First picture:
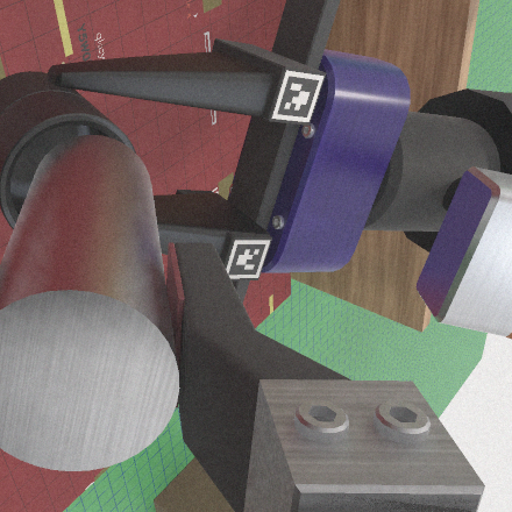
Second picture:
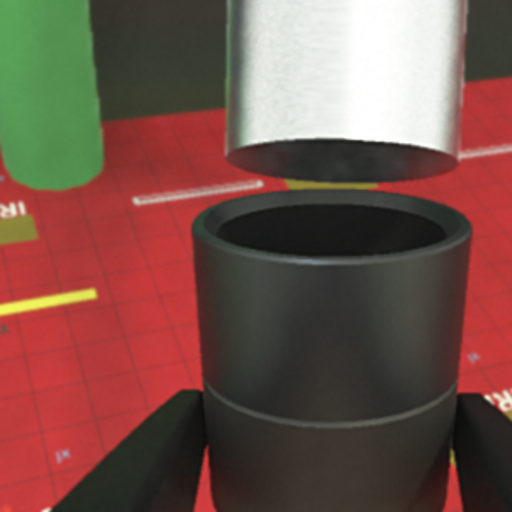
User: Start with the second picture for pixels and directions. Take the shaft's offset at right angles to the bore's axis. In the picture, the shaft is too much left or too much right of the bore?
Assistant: Too much right
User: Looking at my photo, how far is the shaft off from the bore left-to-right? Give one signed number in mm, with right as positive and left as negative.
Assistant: +1 mm
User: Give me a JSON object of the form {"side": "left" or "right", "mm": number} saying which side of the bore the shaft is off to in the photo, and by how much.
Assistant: {"side": "right", "mm": 1}
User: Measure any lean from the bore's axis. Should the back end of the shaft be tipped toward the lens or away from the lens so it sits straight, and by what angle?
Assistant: Toward the lens, 21°
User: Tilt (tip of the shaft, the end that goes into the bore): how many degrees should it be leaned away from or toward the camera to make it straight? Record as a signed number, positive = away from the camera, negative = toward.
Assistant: 21°
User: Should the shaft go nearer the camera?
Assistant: No
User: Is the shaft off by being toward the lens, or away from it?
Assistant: Toward the lens, 3 mm.
